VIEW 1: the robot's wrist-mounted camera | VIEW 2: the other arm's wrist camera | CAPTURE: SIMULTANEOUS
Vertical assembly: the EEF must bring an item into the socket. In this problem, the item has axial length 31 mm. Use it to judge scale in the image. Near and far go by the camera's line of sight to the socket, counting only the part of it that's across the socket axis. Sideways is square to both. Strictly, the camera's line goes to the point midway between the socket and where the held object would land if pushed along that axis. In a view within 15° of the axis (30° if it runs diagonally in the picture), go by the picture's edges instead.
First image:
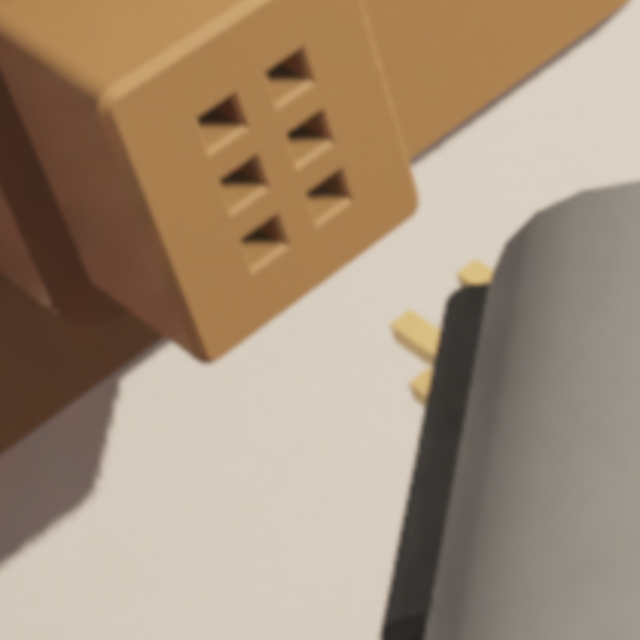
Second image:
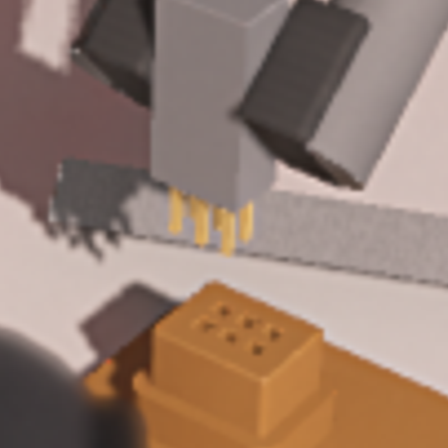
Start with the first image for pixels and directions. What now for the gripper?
Move the item 2.6 mm toward the top of the picture and 4.0 mm toward the viewer. Then push it straight in.

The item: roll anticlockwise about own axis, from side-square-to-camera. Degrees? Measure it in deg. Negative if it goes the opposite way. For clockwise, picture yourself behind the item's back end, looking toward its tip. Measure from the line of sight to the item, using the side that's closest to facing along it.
-25

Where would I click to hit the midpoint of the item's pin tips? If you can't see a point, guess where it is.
x=453, y=358

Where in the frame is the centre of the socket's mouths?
x=276, y=162

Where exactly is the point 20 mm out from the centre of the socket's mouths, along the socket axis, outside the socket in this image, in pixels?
x=600, y=378

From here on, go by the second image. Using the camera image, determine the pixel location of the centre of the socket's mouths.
x=238, y=327

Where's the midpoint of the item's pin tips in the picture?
x=210, y=234

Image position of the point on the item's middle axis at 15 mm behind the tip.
x=216, y=122

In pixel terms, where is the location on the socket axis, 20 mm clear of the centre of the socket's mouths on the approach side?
x=246, y=182

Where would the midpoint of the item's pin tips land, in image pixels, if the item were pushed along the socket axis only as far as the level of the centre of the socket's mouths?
x=206, y=310

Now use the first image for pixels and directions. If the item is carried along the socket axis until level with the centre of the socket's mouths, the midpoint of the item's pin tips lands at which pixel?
x=294, y=247

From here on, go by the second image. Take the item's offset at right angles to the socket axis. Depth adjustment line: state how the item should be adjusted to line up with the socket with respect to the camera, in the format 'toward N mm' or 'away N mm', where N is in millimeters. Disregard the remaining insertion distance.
toward 3.0 mm

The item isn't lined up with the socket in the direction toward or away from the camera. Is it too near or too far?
Too far

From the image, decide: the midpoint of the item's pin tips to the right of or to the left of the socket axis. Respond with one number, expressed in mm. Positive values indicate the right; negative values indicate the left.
-3.7

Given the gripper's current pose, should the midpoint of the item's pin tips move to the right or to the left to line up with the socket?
right
